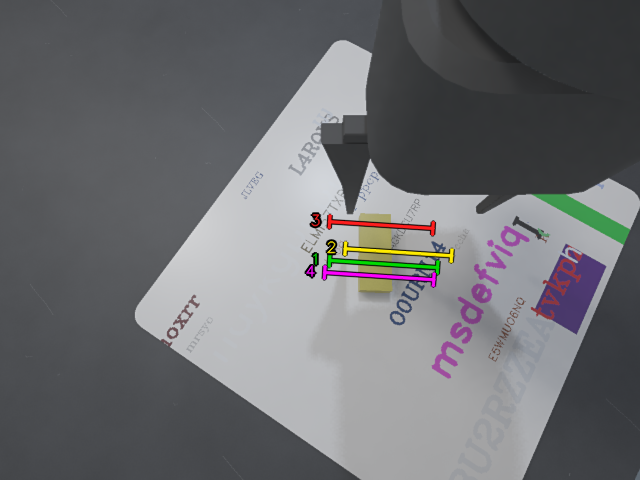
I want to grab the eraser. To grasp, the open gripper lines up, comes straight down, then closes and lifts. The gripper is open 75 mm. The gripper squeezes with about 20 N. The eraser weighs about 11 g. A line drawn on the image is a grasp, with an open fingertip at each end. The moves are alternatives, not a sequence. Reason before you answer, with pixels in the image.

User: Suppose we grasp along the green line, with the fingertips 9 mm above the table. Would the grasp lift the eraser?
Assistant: Open fingertips: (329, 260) and (437, 267)
Way in: clear.
The fingers overlap it by 3 mm from their tips.
Width at the pads: 21 mm
Once gripped, the pads press on it about 5° from head-on.
Weight: about 11 g
Center of mass: (374, 252), 8 mm horizontally from the middle of where it's gripped
The pads can hold that.
Answer: Yes

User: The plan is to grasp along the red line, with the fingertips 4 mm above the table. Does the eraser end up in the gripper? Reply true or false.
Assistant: Open fingertips: (329, 221) and (432, 228)
Way in: clear.
The fingers overlap it by 8 mm from their tips.
Width at the pads: 21 mm
Once gripped, the pads press on it head-on.
Weight: about 11 g
Center of mass: (374, 252), 22 mm horizontally from the middle of where it's gripped
The pads can hold that.
Answer: true
